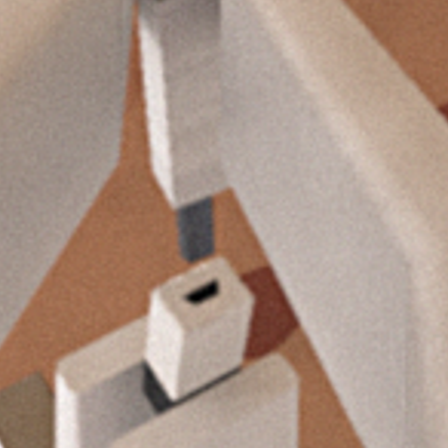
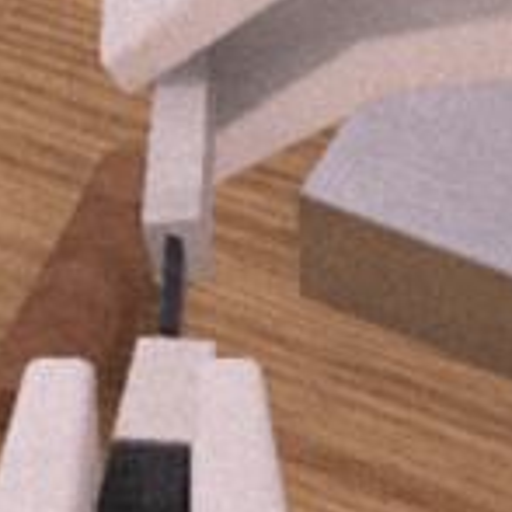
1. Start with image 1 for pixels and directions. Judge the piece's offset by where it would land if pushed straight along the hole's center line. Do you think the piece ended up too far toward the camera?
No

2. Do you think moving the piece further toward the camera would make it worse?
No

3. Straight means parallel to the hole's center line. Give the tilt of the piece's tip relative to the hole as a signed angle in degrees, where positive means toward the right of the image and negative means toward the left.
+7°

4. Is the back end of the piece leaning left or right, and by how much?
Left, 7°

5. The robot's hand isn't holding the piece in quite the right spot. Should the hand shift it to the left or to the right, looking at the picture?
It should shift it to the right.

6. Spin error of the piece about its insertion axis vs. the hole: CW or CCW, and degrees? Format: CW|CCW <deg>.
CW 8

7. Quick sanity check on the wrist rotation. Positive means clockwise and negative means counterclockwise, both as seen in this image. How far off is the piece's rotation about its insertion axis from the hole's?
8°
